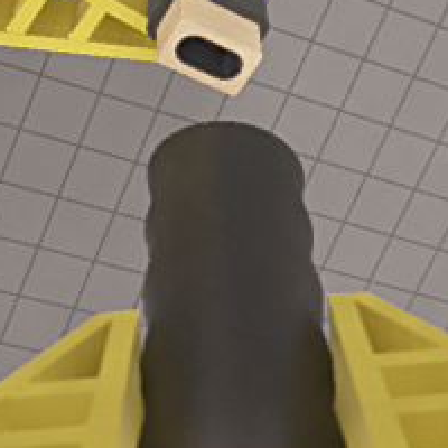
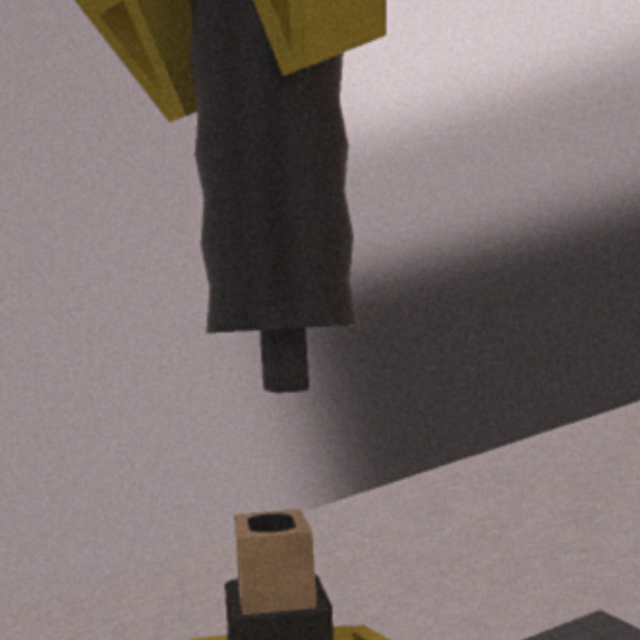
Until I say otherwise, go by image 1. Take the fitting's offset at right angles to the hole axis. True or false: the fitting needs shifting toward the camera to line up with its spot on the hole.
True

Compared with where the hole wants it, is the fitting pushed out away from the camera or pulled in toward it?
Pushed out

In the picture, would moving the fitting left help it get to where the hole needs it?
Yes

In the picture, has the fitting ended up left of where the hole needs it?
No

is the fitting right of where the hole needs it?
yes

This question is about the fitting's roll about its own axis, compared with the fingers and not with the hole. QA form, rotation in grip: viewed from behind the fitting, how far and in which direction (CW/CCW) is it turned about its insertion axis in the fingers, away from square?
26° CW

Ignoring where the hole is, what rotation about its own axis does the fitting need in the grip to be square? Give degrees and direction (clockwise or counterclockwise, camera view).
26° counterclockwise

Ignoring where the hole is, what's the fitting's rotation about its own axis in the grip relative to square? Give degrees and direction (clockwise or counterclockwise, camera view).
26° clockwise

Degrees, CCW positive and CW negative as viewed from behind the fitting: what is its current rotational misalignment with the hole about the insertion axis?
7°

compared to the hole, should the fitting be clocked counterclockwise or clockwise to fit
clockwise

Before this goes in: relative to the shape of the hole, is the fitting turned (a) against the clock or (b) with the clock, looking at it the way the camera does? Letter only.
a
